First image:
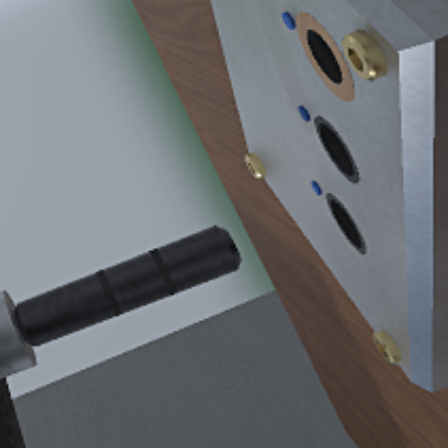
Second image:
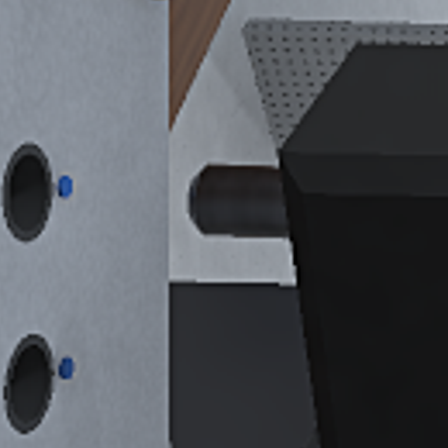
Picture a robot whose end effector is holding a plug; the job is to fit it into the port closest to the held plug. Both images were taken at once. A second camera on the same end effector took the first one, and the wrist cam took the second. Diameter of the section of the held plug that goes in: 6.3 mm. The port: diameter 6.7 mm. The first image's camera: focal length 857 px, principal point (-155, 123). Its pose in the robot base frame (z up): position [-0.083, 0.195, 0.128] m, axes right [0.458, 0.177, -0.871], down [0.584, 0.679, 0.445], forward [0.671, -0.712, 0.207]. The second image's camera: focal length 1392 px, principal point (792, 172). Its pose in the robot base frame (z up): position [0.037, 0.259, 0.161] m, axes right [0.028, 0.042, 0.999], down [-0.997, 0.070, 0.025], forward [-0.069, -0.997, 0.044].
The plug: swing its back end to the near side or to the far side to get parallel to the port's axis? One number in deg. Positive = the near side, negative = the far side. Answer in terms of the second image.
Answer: 2

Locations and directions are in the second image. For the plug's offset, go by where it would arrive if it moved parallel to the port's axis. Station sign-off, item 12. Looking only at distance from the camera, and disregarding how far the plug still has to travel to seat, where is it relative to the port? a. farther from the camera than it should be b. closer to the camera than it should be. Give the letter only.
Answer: a

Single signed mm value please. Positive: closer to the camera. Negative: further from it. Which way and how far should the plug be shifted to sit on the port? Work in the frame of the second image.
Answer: 3
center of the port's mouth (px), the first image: (346, 223)
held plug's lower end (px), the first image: (233, 244)
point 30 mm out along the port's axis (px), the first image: (121, 318)
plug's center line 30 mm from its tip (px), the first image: (20, 327)
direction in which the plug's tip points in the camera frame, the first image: [0.88, -0.41, -0.22]
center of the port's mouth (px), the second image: (27, 192)
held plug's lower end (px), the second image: (196, 199)
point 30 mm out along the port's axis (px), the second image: (384, 201)
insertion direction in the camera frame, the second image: [-1.00, -0.02, -0.04]
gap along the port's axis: 13 mm
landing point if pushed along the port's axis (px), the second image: (46, 195)
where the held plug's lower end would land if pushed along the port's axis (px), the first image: (331, 202)
